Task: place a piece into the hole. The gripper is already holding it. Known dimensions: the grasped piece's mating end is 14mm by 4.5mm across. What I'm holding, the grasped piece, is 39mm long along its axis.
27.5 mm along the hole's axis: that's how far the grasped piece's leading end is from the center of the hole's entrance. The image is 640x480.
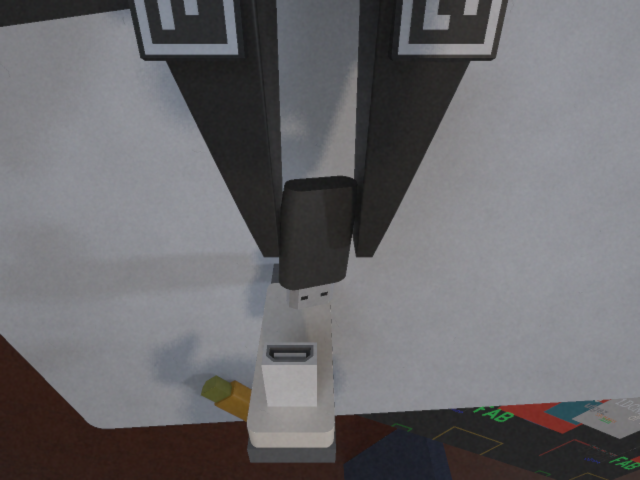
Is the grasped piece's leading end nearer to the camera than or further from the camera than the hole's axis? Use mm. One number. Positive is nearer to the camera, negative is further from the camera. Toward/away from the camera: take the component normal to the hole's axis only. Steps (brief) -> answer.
Tip at (310, 302), hole at (289, 353)
Gap along the axis ≈ 27.5 mm
Pushed straight in, it lands at (311, 357)
Its miss has a component of 5.2 px nearer to the camera
Scale that way ≈ 2.44 px/mm
Offset = 5.2 / 2.44 = 2.1 mm
Answer: 2.1

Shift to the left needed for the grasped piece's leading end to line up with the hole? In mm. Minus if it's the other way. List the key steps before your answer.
Tip at (310, 302), hole at (289, 353)
Gap along the axis ≈ 27.5 mm
Pushed straight in, it lands at (311, 357)
Its miss has a component of 21.4 px to the right
Scale that way ≈ 2.88 px/mm
Offset = 21.4 / 2.88 = 7.4 mm
Answer: 7.4

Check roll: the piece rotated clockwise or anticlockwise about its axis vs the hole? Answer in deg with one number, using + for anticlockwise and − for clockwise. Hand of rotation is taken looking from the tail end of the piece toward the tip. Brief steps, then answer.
Across its tip, its midline runs from (288, 306) to (331, 297)
Matched to the hole, that would run from (287, 300) to (333, 303)
So it's rolled about 22° anticlockwise
Answer: 22

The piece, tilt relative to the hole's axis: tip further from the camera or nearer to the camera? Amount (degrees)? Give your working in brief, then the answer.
If it were straight, the piece would be seen about 43° from end-on
It's seen about 48° from end-on
Its tail end leans 48 - 43 = 5° further from the camera, so its tip points nearer to the camera
Answer: nearer, 5 degrees

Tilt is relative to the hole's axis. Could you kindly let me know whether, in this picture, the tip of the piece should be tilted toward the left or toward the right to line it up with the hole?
The tip should be tilted toward the right.
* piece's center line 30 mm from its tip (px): (318, 214)
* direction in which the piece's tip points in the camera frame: [-0.08, 0.84, 0.54]
